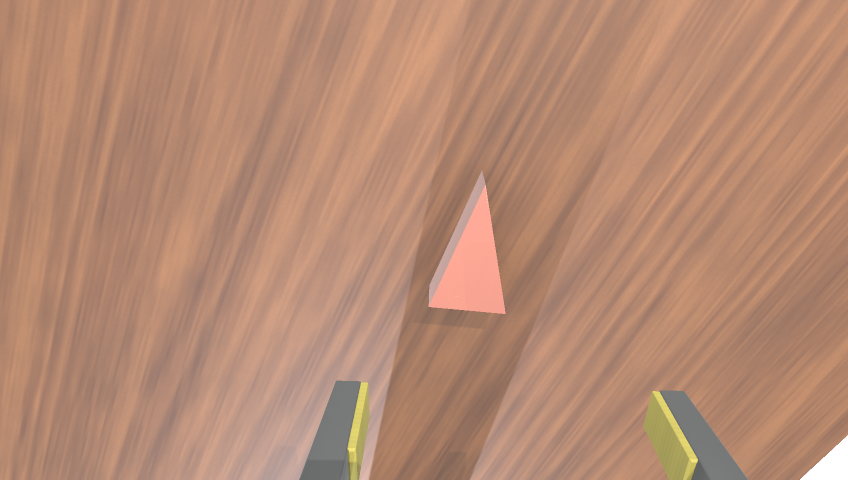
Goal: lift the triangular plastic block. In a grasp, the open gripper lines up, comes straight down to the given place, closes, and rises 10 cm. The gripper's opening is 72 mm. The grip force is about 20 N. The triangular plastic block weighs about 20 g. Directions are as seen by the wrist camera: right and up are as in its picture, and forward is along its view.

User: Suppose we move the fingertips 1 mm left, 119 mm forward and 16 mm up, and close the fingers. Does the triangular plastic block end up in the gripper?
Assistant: Yes.
